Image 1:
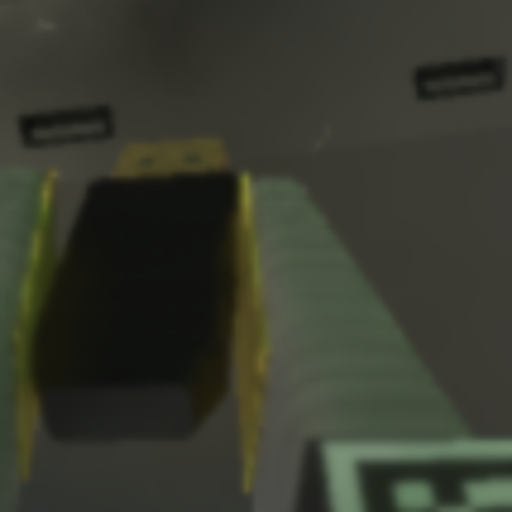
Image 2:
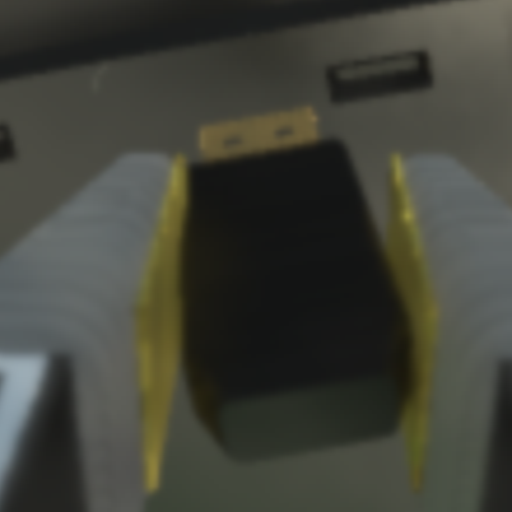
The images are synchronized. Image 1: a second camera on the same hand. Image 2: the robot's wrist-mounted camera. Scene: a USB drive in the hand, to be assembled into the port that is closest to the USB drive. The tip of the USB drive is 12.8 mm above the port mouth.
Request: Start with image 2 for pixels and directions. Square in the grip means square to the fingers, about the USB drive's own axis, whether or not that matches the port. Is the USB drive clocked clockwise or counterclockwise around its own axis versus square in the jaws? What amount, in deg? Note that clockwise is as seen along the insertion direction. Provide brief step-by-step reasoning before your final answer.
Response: Across its tip, its midline runs from (203, 145) to (312, 125)
Square in the fingers, that would run from (202, 137) to (313, 133)
So it's rolled about 9° counterclockwise
Answer: 9° counterclockwise
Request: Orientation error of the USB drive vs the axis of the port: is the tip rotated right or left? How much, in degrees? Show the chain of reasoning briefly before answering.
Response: Tip at (258, 135)
30 mm back along its center line: (284, 275)
If it were straight, that would be at (251, 260)
The difference has a component of 29.7 px right
At about 12.22 px/mm, that's 29.7 / 12.22 = 2.4 mm
Its back end leans asin(2.4 / 30) = 5° that way, so its tip points left
Answer: 5° left
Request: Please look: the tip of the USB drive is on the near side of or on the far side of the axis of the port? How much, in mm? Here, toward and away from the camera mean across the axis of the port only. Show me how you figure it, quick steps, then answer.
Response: Image 2: tip at (258, 135), port at (379, 77)
Image 1: tip at (175, 158), port at (66, 127)
Let g be the gap along the axis, d the offset away from image 2's camera, and s the offset to the right in image 2
s ≈ -14.5 mm
In image 2 it looks 2.0 mm out along the axis: 0.3 g + 0.94 d + 0.18 s = 2.0
In image 1 it looks 0.7 mm out along the axis: 0.44 g - 0.85 d + 0.29 s = 0.7
Solving: g = 12.8 mm, d = 0.8 mm
Answer: 0.8 mm to the far side
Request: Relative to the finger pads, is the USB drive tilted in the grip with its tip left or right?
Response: Left
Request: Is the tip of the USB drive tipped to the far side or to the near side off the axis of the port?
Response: Near side
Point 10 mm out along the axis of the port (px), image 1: (58, 162)
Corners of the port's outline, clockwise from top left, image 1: (16, 116), (110, 104), (116, 138), (23, 149)
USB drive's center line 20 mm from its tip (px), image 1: (157, 238)
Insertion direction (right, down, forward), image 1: [0.03, -0.40, 0.92]
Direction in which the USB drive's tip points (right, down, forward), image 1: [0.12, -0.35, 0.93]
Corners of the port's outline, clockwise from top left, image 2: (324, 66), (428, 48), (433, 88), (331, 105)
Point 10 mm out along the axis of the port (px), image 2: (388, 103)
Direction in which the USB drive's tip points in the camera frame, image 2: [-0.05, -0.39, 0.92]
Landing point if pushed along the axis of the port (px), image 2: (260, 99)
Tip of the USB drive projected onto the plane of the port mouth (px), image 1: (176, 112)
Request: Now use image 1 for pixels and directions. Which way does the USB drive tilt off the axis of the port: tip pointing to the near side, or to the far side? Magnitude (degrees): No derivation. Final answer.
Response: 2° to the far side
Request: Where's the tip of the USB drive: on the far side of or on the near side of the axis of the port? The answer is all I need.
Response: Near side
